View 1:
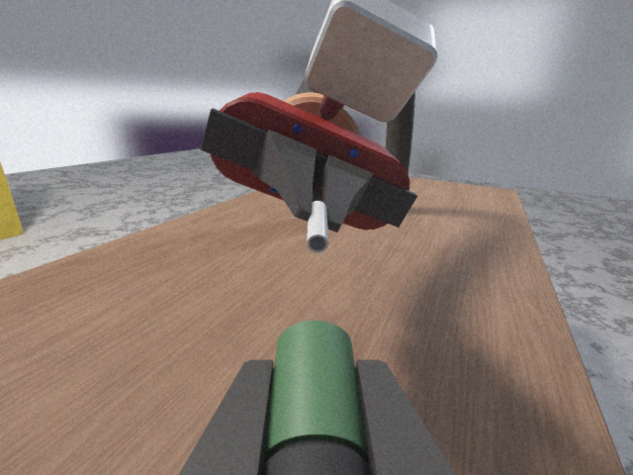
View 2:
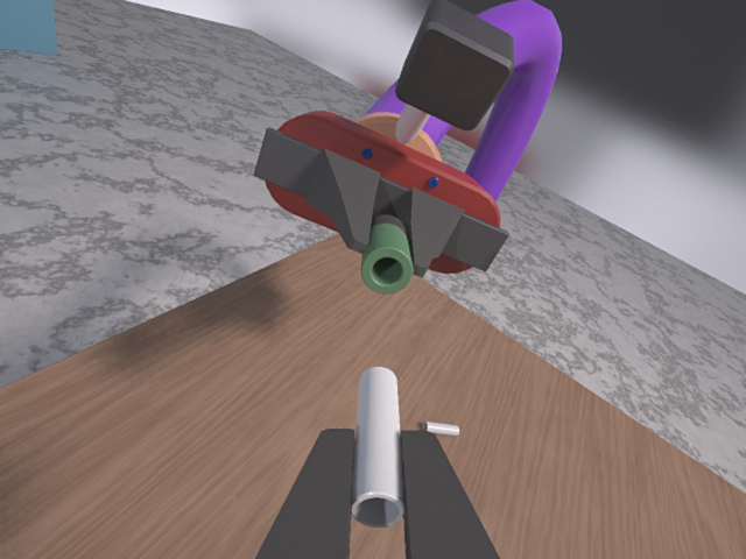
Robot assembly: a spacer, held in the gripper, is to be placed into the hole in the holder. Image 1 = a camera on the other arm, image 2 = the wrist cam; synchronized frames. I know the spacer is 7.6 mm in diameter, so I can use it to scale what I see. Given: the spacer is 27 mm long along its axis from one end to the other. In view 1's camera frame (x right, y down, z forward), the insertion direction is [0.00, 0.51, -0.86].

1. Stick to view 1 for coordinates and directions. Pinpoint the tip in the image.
(317, 243)
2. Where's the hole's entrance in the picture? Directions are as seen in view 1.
(314, 346)
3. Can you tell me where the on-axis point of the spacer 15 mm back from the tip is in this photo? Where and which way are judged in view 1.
(317, 222)
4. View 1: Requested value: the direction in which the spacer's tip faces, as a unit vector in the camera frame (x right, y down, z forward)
[-0.02, 0.53, -0.85]
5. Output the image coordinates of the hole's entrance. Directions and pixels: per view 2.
(386, 271)
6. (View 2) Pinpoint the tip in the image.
(378, 381)
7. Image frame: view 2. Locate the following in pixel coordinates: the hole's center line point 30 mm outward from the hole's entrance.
(390, 325)
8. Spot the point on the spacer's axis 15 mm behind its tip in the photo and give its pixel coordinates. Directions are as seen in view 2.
(377, 441)
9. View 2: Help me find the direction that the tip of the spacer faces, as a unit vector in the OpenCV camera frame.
[0.04, -0.42, 0.91]
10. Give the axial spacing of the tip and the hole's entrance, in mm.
47.4
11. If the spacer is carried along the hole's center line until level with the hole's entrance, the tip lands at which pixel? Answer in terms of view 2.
(377, 278)
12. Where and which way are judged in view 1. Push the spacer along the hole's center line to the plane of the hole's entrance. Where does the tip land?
(322, 356)
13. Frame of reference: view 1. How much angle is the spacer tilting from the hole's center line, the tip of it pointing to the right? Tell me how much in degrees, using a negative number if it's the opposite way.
-1
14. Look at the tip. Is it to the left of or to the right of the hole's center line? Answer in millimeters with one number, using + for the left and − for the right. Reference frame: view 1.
-1.7
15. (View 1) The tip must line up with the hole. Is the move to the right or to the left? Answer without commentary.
left
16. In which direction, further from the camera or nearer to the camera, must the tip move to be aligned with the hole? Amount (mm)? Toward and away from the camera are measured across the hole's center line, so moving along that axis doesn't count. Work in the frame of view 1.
3.2 mm nearer
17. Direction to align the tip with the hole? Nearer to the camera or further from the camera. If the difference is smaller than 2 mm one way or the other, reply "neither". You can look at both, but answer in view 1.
nearer
